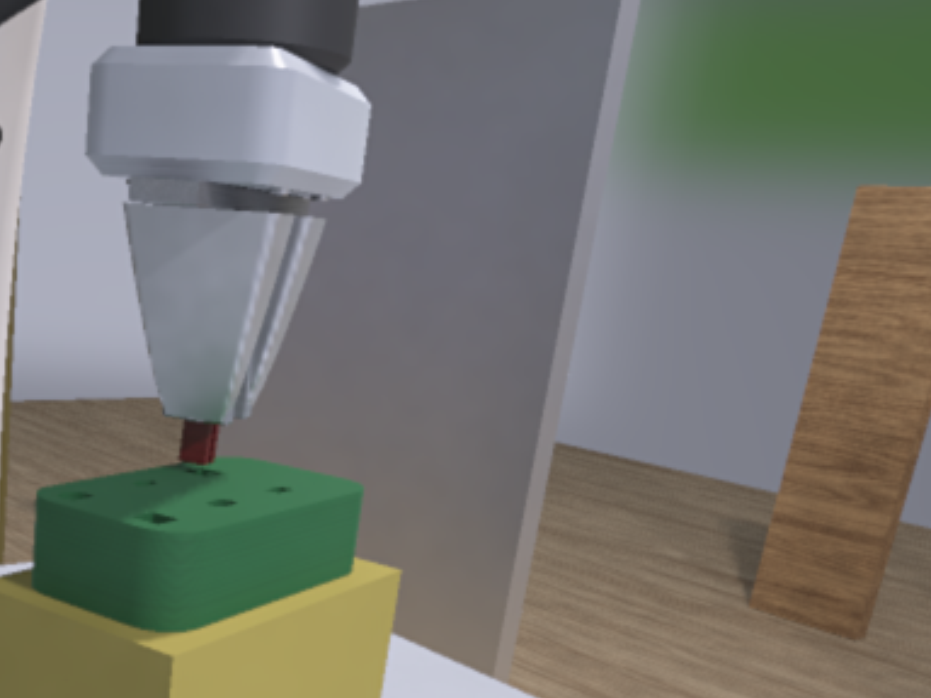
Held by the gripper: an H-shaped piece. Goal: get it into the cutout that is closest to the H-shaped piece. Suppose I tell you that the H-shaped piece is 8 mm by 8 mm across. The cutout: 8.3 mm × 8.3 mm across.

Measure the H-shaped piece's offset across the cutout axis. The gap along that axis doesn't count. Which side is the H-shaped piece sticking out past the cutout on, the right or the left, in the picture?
left
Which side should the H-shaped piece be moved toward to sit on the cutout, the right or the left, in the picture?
right
